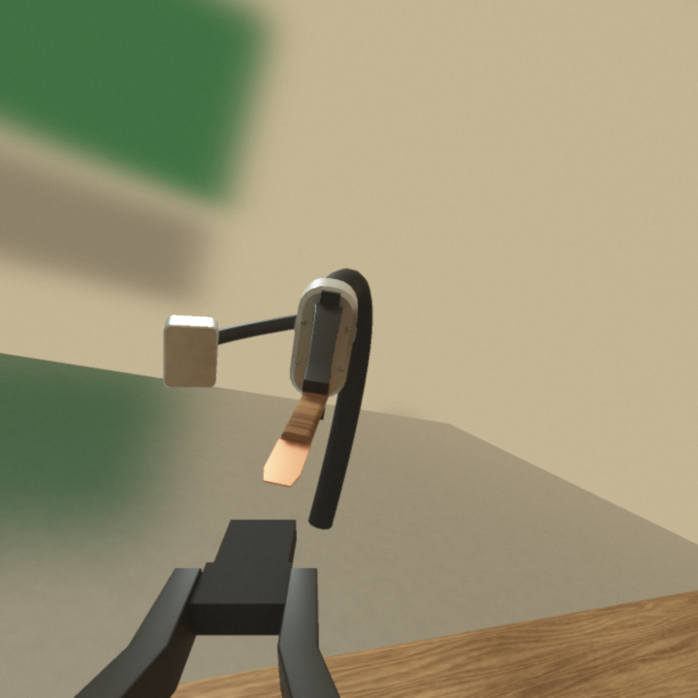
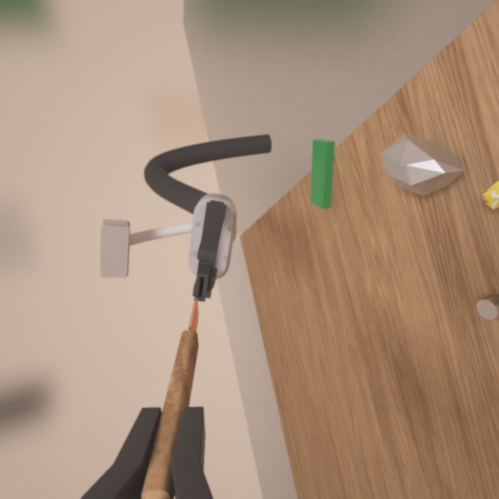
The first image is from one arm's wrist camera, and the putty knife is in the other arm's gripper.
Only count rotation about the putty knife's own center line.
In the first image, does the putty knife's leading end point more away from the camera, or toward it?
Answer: toward
